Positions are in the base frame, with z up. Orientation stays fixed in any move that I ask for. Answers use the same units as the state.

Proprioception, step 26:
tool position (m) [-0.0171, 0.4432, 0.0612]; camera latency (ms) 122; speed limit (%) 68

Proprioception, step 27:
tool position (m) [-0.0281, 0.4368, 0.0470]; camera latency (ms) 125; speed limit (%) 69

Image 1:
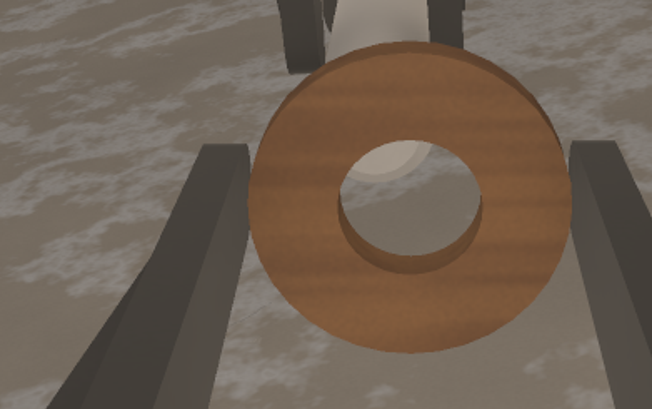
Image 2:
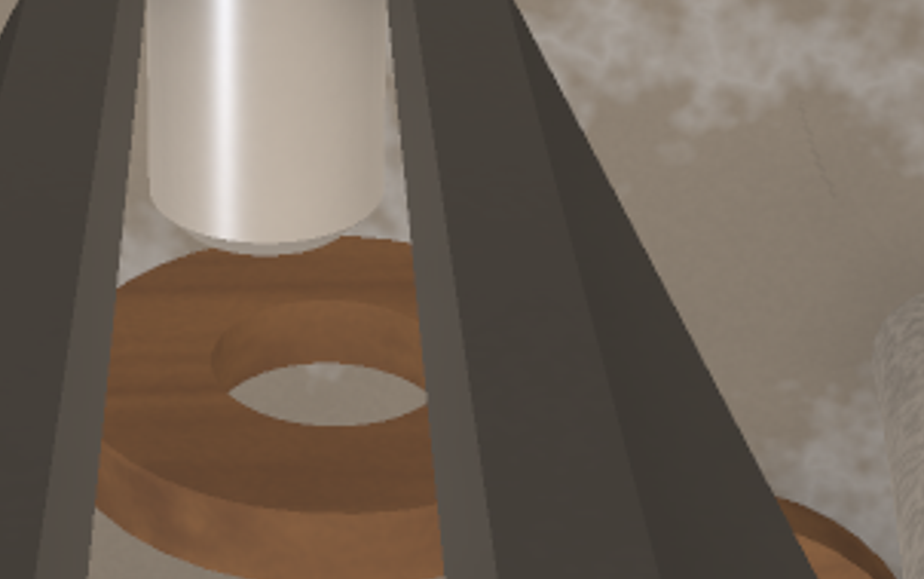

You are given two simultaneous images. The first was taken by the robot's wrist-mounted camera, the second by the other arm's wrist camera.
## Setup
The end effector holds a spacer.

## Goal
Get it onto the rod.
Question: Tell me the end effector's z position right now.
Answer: 0.0470

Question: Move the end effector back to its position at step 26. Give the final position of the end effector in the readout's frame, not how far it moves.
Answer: [-0.0171, 0.4432, 0.0612]
